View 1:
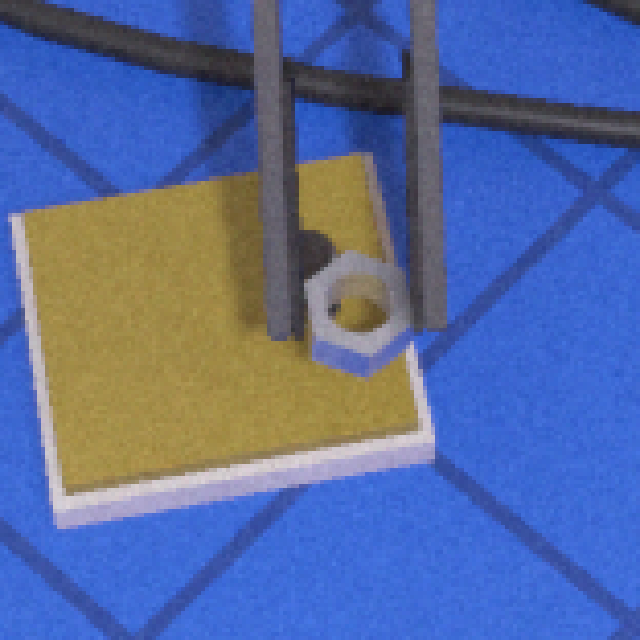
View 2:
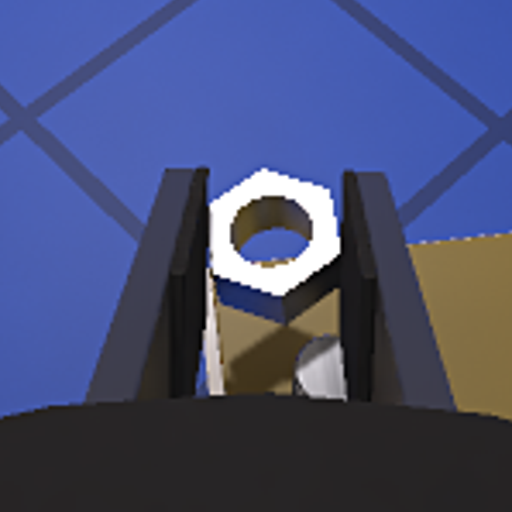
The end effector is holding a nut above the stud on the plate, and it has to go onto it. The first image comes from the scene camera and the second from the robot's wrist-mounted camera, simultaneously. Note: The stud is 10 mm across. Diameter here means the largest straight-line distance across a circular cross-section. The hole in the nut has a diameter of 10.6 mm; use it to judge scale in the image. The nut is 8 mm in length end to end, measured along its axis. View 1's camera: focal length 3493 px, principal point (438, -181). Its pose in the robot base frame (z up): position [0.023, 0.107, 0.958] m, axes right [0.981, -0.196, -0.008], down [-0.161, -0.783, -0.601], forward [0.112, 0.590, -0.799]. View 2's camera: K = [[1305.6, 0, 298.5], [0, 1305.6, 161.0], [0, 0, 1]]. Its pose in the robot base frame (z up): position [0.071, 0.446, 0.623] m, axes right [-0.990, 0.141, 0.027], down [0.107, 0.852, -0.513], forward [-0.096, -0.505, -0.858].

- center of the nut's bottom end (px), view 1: (355, 326)
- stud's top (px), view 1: (307, 254)
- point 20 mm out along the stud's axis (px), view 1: (302, 189)
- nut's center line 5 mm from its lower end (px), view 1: (357, 312)
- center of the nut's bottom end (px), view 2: (276, 263)
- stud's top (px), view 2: (332, 369)
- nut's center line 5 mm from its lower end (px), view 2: (273, 244)
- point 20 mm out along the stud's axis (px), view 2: (341, 302)
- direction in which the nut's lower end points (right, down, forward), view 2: [0.06, 0.56, 0.83]
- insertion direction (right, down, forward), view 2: [-0.03, 0.51, 0.86]
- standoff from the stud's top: 1 mm
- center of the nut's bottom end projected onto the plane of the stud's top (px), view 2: (276, 267)
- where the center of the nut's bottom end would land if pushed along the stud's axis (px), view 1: (356, 330)
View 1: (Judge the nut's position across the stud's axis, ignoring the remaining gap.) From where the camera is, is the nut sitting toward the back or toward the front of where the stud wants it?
front
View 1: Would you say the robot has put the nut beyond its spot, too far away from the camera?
No
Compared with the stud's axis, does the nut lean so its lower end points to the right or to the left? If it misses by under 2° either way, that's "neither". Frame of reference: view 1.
left
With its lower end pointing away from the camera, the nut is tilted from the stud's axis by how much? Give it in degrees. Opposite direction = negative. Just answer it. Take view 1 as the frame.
3.0
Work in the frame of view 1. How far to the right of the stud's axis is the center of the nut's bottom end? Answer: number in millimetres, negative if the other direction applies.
7
